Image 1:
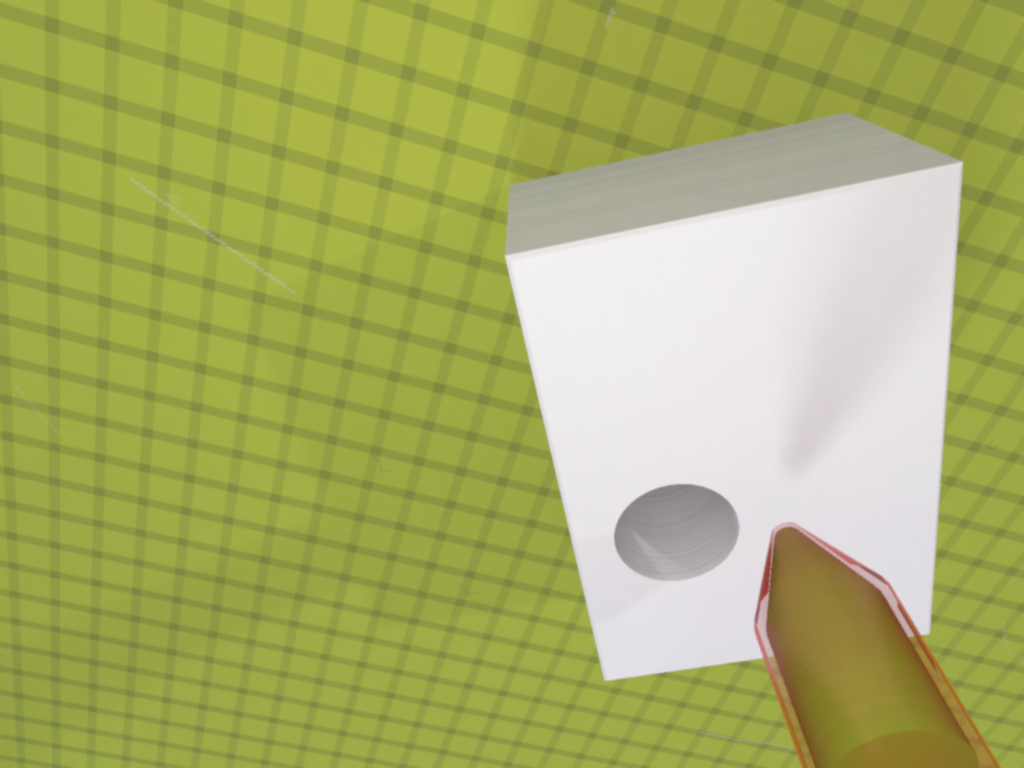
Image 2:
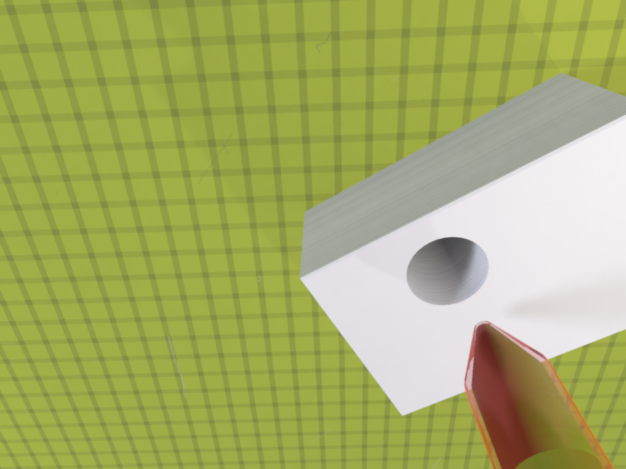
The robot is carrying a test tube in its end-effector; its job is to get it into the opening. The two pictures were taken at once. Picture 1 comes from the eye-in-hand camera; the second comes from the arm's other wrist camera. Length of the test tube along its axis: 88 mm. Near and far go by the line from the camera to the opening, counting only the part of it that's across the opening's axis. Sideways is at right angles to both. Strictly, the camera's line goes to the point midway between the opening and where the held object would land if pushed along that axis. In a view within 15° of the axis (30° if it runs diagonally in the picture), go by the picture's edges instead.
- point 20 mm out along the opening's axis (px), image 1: [696, 608]
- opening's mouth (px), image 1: [676, 534]
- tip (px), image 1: [786, 534]
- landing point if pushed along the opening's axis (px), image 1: [775, 511]
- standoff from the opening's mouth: 6.8 mm

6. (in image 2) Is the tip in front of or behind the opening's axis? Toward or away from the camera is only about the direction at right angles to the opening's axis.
behind

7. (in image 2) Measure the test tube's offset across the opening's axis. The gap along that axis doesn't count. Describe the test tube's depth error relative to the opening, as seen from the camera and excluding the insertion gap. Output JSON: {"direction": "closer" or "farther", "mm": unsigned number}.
{"direction": "farther", "mm": 19.6}
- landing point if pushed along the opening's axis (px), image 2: [476, 314]
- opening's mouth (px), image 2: [447, 272]
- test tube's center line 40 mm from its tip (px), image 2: [537, 441]
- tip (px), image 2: [483, 328]
